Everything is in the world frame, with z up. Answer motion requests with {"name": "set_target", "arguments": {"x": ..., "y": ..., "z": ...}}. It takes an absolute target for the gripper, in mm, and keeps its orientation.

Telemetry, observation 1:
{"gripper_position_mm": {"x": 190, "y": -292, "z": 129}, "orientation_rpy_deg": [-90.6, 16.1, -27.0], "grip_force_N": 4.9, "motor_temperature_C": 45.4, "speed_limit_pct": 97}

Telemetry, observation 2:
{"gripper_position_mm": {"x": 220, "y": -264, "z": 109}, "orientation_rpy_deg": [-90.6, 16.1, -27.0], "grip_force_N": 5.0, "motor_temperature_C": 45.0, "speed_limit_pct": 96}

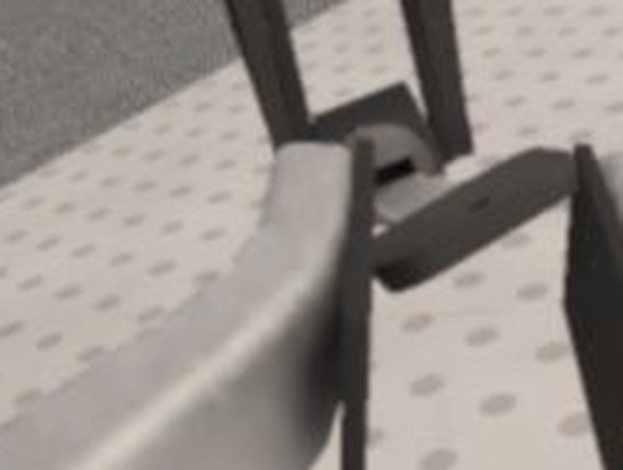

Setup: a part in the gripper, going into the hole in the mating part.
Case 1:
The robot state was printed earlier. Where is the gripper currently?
{"x": 220, "y": -264, "z": 109}
